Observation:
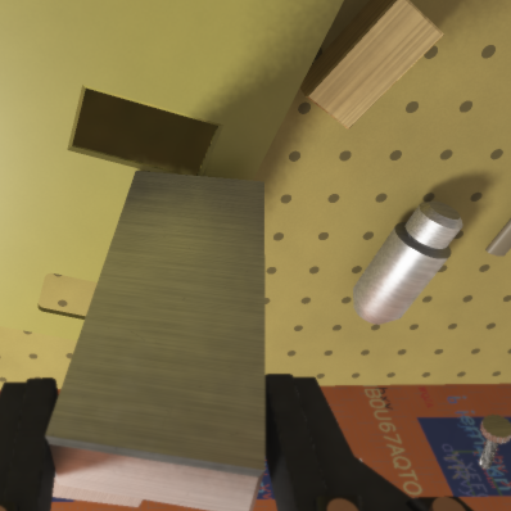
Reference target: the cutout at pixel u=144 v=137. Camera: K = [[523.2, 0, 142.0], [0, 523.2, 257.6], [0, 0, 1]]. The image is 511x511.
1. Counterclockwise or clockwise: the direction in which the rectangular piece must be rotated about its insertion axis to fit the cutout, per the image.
clockwise
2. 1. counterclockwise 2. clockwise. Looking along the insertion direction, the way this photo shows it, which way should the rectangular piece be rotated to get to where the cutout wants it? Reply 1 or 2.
2
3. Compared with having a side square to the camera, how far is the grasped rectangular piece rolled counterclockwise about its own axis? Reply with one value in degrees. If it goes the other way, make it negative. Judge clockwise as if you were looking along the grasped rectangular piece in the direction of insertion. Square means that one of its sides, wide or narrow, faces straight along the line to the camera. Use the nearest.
+4
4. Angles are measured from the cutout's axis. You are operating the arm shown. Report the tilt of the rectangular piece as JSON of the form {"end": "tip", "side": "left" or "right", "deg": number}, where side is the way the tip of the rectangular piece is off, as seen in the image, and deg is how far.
{"end": "tip", "side": "right", "deg": 11}
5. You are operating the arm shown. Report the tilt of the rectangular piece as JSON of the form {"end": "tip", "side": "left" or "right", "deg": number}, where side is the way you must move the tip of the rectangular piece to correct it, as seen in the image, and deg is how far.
{"end": "tip", "side": "left", "deg": 11}
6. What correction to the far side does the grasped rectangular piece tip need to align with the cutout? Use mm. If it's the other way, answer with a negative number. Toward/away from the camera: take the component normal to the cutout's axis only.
-19.0
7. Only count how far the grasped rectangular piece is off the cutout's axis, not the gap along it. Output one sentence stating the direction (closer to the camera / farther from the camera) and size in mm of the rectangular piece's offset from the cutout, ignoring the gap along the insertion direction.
The rectangular piece is 19.0 mm farther from the camera.
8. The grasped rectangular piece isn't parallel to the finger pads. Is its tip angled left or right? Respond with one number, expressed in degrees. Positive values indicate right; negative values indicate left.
+11
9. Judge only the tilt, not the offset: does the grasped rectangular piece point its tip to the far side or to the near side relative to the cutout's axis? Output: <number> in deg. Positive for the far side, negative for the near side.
0
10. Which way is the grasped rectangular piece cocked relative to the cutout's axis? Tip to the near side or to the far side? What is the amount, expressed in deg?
0°
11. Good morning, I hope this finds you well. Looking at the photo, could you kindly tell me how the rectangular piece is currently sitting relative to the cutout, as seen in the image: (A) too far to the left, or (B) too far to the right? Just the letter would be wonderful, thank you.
B
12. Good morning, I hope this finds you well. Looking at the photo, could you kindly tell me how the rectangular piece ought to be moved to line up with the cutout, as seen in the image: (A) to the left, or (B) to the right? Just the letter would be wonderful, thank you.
A
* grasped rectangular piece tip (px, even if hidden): (197,198)
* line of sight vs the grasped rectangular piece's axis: 35°
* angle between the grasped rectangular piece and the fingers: 11°
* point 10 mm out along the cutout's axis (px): (144,156)
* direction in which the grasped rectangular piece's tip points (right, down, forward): [0.17, -0.65, 0.74]
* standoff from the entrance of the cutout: 3.4 mm
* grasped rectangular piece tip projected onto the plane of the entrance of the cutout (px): (196,192)
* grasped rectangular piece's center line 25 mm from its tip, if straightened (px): (206,254)
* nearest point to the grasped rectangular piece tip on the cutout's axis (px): (144,143)
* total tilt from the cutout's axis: 11°
